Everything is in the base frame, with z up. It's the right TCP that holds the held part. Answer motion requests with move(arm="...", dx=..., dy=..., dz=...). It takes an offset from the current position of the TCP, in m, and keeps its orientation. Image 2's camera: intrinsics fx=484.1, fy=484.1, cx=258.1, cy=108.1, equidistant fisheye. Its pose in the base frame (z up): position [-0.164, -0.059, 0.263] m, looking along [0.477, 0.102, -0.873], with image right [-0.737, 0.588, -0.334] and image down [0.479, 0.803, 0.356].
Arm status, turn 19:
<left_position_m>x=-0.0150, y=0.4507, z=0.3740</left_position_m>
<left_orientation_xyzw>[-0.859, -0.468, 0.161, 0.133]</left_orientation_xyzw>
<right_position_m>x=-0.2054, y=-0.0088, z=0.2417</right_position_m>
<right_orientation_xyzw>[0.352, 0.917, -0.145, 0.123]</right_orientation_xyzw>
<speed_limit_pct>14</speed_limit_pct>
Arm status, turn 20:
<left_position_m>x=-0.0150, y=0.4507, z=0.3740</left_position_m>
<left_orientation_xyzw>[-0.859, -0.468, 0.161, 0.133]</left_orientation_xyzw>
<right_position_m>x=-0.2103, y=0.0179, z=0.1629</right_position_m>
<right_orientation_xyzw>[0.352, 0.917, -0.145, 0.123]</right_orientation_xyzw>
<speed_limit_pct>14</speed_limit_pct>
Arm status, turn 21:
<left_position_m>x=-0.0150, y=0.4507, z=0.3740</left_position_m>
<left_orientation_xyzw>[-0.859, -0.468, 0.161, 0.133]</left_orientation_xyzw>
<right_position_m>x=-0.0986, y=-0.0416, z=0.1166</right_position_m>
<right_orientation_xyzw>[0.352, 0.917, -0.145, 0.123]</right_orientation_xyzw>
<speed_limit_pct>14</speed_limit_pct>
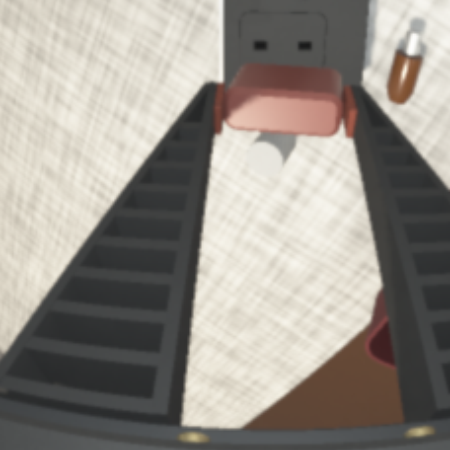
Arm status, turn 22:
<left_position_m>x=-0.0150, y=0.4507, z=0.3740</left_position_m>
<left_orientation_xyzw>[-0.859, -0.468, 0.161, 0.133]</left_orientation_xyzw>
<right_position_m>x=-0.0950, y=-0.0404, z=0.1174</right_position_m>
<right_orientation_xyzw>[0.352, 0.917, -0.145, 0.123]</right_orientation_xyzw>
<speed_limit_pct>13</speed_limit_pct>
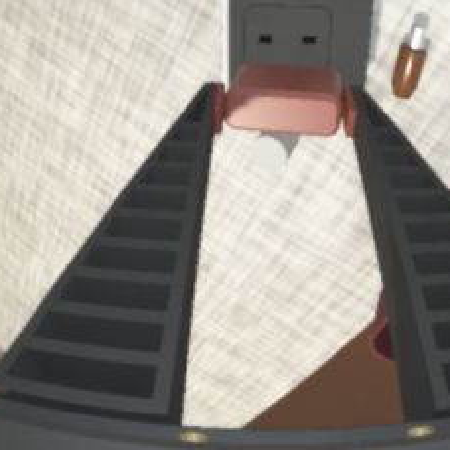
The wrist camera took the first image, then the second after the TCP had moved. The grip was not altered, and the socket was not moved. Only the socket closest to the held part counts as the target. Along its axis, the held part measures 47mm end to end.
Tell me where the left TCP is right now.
x=-0.0150, y=0.4507, z=0.3740
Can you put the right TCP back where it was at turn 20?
move(arm="right", dx=-0.1153, dy=0.0583, dz=0.0455)
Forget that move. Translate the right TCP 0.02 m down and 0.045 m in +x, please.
move(arm="right", dx=0.0450, dy=0.0000, dz=-0.0200)
